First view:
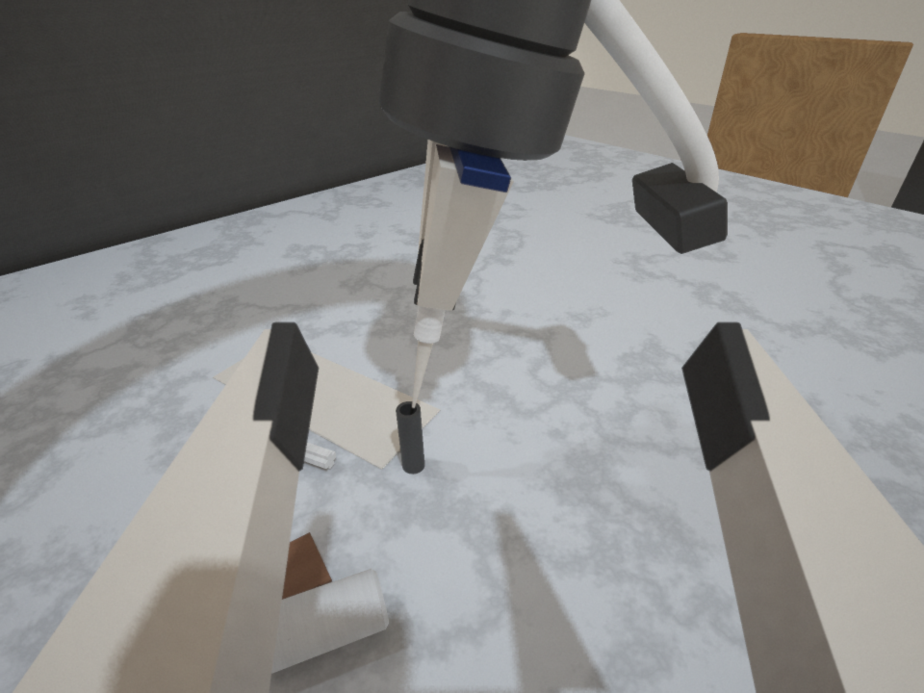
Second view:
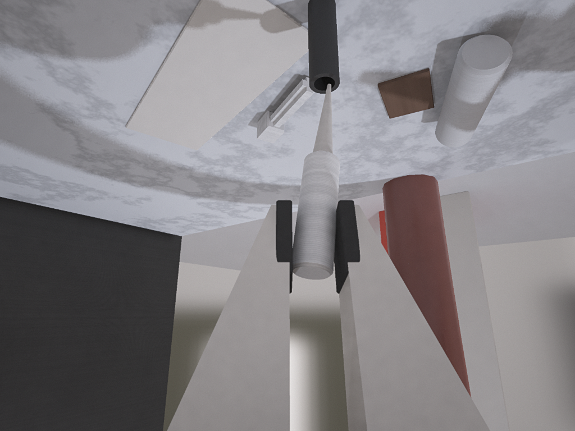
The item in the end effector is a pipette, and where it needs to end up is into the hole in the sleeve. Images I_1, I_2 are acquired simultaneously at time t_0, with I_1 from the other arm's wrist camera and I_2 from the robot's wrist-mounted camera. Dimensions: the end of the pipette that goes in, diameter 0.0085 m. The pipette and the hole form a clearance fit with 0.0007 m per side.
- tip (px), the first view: [413, 406]
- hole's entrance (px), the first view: [408, 409]
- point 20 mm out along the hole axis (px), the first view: [405, 382]
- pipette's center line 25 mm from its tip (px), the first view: [420, 369]
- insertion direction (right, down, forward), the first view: [0.01, 0.81, 0.58]
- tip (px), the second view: [329, 85]
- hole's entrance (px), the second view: [324, 83]
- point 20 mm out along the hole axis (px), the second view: [325, 121]
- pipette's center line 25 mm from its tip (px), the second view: [325, 125]
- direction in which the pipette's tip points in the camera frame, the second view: [0.13, -0.86, 0.49]
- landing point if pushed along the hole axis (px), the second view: [329, 79]
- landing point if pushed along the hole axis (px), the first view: [413, 411]
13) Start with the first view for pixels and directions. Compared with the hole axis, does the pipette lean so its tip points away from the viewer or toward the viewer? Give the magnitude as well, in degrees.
7 deg toward
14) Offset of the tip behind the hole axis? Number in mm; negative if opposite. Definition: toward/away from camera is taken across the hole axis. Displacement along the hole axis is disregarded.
-1.9
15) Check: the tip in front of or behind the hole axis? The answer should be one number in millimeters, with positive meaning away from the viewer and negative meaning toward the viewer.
-1.9
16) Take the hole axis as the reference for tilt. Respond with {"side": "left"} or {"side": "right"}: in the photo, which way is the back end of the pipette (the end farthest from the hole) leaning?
{"side": "right"}
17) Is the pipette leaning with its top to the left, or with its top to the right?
Top to the right
